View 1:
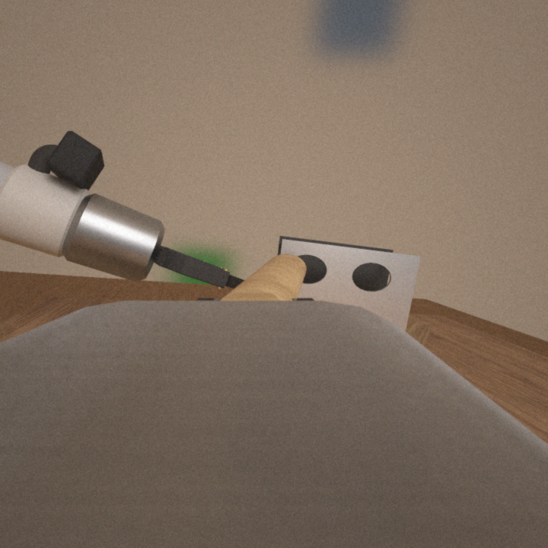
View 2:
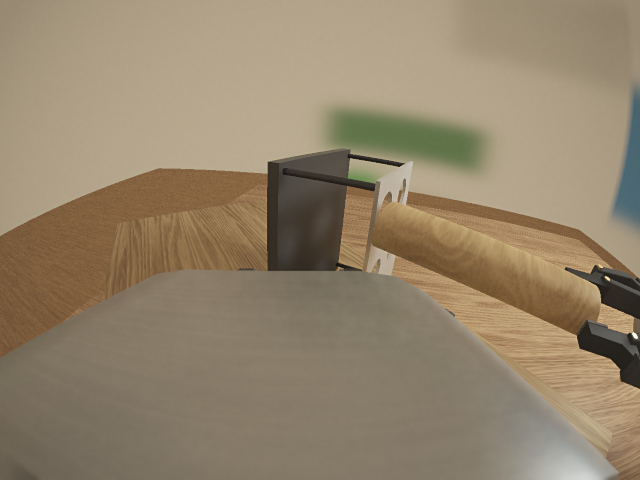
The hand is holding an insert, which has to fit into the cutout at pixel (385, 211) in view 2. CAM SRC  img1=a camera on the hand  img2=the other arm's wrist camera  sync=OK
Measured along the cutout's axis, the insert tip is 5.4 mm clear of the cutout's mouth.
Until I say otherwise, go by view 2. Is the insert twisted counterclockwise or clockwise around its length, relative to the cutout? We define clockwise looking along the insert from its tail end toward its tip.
Counterclockwise
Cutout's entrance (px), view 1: (307, 269)
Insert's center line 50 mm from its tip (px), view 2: (459, 253)
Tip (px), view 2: (385, 223)
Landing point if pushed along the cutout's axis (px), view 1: (286, 267)
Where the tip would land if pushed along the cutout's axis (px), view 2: (377, 221)
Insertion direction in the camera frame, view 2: [-0.89, -0.26, 0.39]
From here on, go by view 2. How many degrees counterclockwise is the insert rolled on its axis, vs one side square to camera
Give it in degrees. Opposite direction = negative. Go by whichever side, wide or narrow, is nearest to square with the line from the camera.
29
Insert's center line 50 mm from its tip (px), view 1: (278, 279)
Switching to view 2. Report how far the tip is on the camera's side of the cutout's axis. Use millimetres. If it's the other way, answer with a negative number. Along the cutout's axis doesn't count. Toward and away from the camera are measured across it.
19
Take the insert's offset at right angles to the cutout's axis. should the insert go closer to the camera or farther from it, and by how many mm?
farther from the camera, 19 mm
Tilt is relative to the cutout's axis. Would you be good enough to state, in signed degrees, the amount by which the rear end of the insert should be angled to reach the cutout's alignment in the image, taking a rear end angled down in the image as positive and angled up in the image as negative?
-6°
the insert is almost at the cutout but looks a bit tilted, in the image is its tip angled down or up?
its tip is angled up.
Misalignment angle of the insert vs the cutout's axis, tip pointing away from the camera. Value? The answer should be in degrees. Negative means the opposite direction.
8
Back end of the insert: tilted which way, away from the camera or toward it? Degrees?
Toward the camera, 8°
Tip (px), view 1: (286, 268)
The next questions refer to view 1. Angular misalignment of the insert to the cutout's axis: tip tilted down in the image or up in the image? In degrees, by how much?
Up, 2 degrees
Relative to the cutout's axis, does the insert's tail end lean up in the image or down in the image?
Down
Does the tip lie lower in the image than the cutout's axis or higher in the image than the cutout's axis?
Higher
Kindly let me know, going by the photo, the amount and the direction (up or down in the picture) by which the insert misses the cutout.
Up, 2 mm
